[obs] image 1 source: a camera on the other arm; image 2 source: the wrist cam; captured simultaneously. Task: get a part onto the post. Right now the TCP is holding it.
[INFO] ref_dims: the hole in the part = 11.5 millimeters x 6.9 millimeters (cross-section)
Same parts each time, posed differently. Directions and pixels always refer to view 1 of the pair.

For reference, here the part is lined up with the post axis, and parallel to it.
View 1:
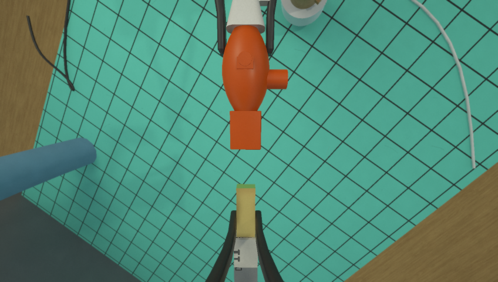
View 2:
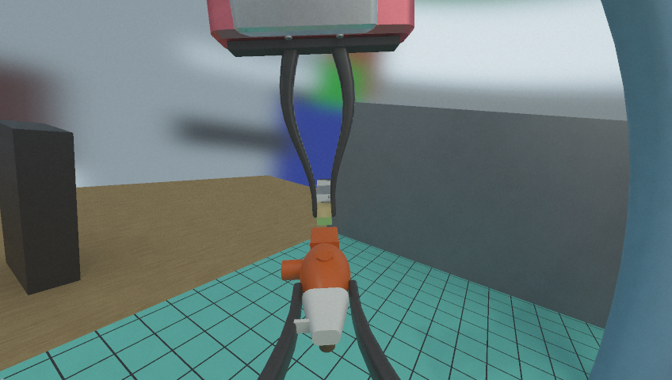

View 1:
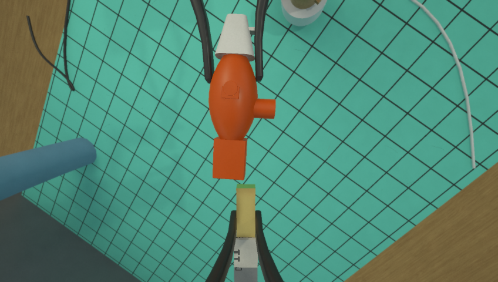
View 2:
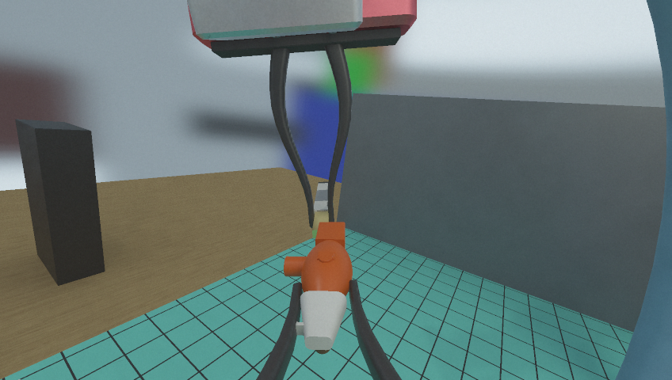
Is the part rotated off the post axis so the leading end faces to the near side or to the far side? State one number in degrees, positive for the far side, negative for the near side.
-2
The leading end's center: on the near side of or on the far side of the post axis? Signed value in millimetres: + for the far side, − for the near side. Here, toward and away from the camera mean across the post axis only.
-6.2
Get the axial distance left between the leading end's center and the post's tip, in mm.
8.6

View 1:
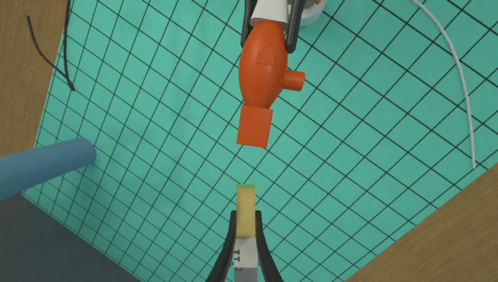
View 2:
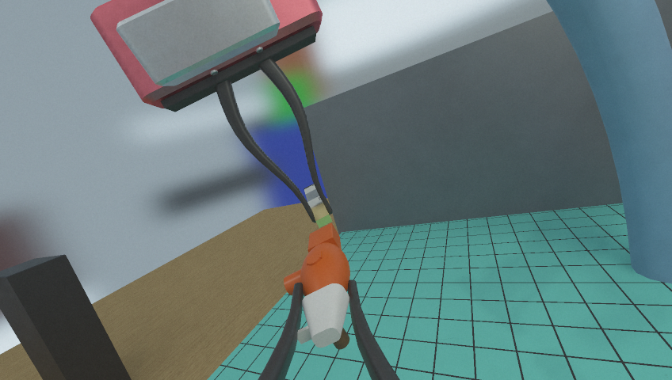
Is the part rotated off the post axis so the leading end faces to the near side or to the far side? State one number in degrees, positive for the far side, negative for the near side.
0
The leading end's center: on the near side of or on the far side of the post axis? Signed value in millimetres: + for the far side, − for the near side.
-0.9
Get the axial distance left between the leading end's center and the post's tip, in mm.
24.7

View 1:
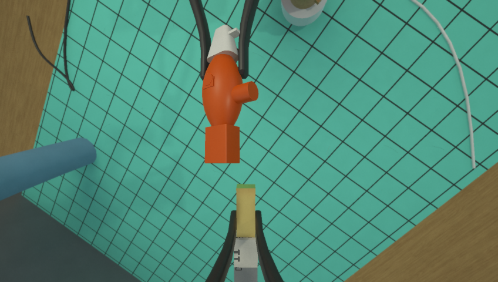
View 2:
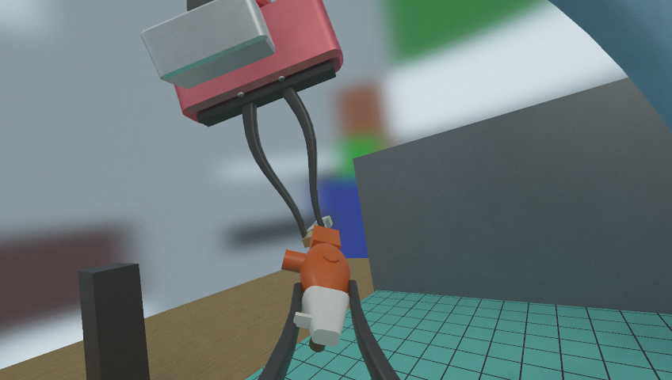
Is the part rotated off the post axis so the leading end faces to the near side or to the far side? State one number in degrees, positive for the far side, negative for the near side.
-17
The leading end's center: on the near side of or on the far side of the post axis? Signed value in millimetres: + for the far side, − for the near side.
-1.8
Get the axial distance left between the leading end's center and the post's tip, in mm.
14.3

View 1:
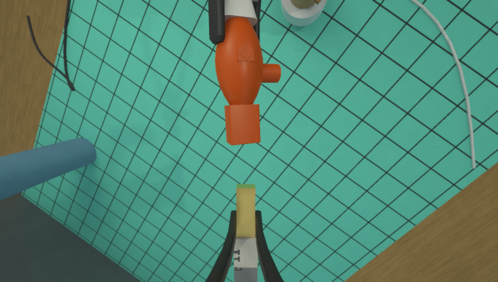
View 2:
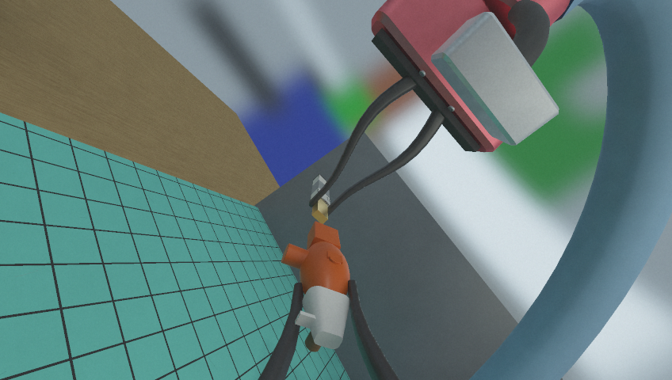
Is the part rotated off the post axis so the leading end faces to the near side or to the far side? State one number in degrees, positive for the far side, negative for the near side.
-1
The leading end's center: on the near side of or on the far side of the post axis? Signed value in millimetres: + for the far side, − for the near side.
-1.4
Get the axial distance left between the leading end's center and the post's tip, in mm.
25.7
